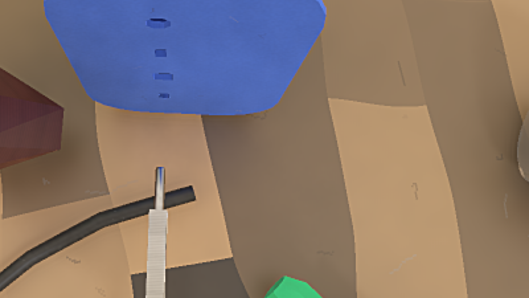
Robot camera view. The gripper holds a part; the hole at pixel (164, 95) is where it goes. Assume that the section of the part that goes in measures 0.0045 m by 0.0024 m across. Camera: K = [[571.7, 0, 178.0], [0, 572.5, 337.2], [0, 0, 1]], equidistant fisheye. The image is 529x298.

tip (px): (160, 168)
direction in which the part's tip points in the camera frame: [0.04, -0.99, -0.12]
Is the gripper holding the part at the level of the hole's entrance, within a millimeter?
no
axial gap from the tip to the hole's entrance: 23.8 mm
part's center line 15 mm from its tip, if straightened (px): (157, 228)
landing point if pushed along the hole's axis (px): (165, 76)
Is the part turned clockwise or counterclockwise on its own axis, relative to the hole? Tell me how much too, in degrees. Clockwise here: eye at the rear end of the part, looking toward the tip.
Can't tell exactly from this view: somewhere between 23.0 degrees clockwise and 11.0 degrees counterclockwise. A closer look or another angle would help.
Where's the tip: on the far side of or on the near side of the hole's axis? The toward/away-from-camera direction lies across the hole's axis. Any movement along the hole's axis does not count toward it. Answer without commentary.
near side
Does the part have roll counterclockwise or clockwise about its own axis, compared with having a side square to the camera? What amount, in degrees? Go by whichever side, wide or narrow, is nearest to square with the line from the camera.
Unclear from this view: somewhere between 2.0 degrees clockwise and 32.0 degrees counterclockwise. I'd look again from closer, or from another side.
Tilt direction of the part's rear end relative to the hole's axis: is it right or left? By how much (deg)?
0.1 degrees right
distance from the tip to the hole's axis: 16.6 mm
